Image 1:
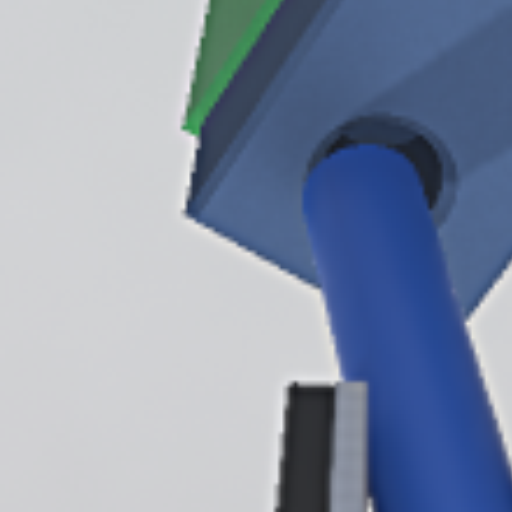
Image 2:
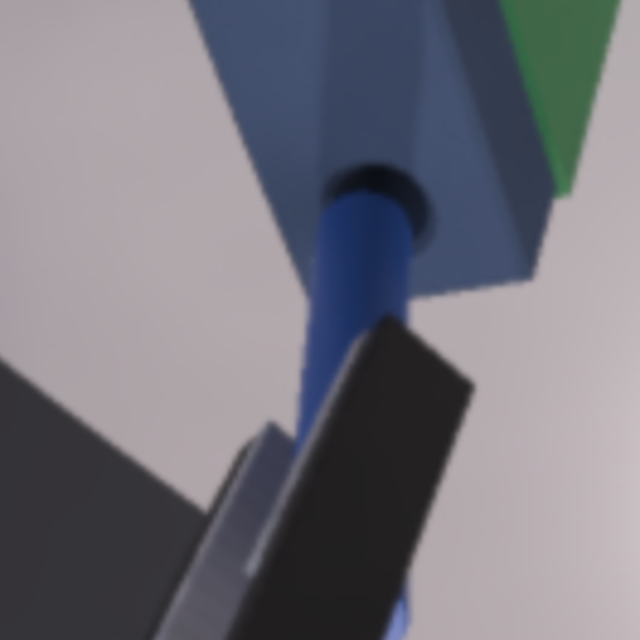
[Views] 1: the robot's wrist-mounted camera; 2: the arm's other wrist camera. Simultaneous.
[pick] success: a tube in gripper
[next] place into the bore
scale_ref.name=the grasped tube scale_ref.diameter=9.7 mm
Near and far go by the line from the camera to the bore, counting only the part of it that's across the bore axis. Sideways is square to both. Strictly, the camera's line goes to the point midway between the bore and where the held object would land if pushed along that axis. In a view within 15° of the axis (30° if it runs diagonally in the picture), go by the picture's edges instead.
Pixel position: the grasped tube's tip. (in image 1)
[361, 196]
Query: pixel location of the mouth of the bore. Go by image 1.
[381, 184]
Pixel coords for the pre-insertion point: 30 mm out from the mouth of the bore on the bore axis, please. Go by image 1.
[380, 376]
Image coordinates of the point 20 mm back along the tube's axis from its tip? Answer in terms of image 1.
[403, 347]
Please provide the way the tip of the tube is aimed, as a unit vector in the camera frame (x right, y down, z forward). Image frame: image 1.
[-0.10, -0.56, 0.82]
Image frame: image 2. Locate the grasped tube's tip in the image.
[364, 234]
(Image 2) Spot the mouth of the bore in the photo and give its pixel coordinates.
[378, 212]
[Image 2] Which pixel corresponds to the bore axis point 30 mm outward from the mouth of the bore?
[304, 399]
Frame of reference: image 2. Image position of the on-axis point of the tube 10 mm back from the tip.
[360, 288]
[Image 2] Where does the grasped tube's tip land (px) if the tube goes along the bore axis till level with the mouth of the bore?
[369, 221]
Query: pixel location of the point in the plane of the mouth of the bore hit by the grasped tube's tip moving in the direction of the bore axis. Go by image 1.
[361, 183]
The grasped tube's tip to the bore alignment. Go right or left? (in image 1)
right
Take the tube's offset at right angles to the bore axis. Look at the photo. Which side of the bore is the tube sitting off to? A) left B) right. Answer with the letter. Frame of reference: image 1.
A
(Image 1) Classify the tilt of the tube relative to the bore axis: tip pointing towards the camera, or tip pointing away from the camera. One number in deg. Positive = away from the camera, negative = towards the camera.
-7
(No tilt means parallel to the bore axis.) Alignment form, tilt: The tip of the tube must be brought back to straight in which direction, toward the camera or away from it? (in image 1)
The tip must be brought back 7° away from the camera.
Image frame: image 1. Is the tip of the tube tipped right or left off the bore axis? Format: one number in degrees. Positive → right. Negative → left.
-9
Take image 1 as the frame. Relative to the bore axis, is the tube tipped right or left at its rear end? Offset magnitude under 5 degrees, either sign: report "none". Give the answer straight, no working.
right
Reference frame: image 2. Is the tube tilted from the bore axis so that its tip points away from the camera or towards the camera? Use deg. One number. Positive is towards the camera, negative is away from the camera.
-6
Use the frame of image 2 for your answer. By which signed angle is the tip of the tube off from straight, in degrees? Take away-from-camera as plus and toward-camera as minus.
+6°
